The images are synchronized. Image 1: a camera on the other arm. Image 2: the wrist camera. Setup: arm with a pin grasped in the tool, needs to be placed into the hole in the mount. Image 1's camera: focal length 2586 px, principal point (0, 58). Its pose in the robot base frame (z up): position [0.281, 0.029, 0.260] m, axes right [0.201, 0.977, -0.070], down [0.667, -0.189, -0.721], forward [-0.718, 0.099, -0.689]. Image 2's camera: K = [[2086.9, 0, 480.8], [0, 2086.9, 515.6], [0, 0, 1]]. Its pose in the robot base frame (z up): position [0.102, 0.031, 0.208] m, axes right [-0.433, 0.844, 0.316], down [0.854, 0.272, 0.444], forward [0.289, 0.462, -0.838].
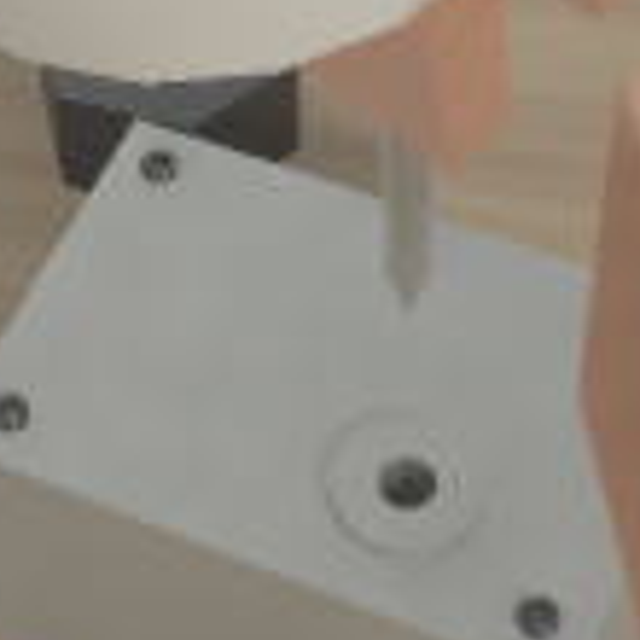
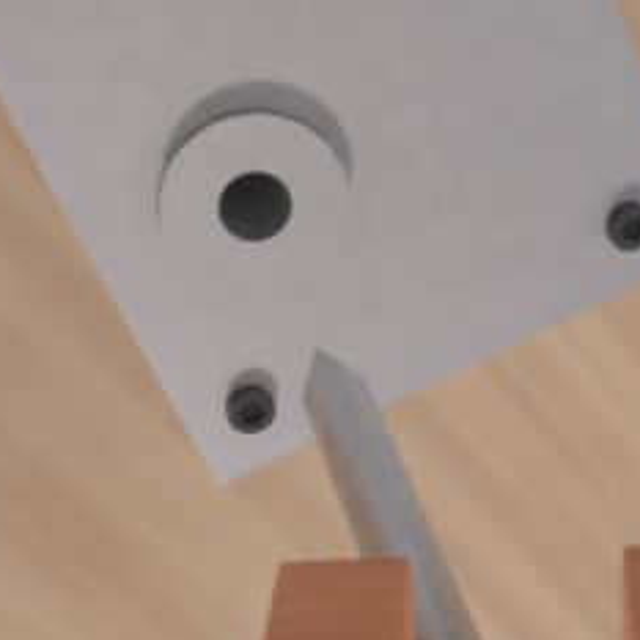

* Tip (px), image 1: (408, 311)
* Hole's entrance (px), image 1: (406, 483)
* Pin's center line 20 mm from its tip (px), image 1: (409, 171)
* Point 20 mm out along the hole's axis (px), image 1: (407, 365)
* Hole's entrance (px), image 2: (255, 206)
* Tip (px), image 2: (318, 353)
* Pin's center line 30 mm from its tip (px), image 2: (411, 582)
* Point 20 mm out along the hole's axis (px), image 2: (295, 309)
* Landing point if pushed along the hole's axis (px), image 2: (258, 204)
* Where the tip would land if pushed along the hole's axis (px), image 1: (407, 480)
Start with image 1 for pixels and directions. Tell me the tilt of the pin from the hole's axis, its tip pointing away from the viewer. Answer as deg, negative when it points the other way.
0
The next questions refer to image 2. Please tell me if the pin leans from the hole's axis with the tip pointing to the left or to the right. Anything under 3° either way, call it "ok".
ok
